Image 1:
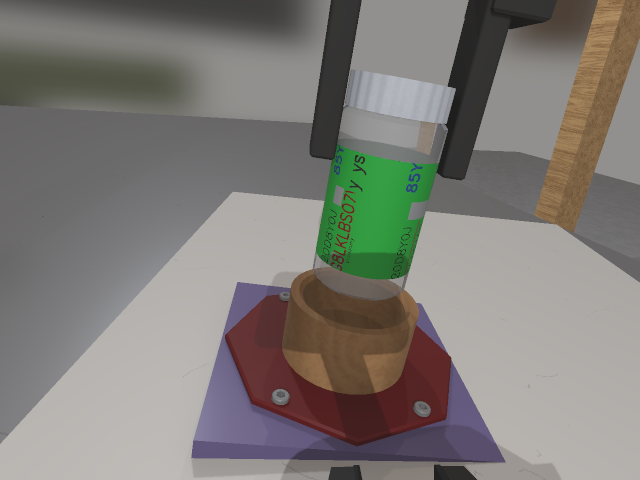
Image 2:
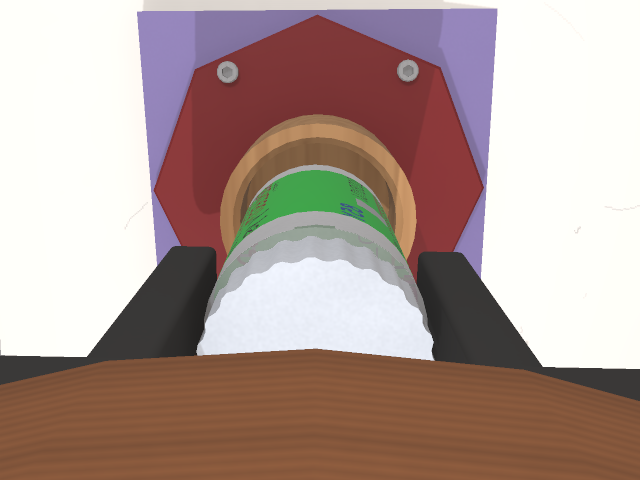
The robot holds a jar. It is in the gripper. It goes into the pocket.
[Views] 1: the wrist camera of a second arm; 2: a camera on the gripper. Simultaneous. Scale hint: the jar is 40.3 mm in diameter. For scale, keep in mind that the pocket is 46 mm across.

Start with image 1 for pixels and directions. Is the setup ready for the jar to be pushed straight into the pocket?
Yes. It's lined up and straight, so guide it straight in.

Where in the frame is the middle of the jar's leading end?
[357, 278]

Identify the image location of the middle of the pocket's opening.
[354, 296]

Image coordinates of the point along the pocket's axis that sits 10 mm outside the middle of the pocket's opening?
[359, 276]

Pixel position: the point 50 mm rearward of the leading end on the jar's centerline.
[383, 165]

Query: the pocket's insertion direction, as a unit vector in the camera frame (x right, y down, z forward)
[-0.17, 0.92, 0.36]

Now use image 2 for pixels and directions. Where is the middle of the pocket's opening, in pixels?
[318, 222]

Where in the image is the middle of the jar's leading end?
[315, 235]

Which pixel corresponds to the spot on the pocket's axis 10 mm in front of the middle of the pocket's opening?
[318, 231]

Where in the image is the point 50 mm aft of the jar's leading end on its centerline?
[315, 300]

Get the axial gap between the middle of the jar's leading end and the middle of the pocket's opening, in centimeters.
0.95 cm

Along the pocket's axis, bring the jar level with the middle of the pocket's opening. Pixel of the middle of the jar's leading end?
[315, 226]

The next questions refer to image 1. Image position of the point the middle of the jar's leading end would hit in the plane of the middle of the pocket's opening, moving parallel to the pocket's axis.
[353, 297]

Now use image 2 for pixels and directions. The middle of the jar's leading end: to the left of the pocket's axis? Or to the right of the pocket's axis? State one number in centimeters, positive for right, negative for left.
-0.07

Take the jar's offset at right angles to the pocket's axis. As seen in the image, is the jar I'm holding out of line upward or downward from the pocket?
downward

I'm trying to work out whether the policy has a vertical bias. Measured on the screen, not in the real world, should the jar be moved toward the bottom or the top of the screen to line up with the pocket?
Top
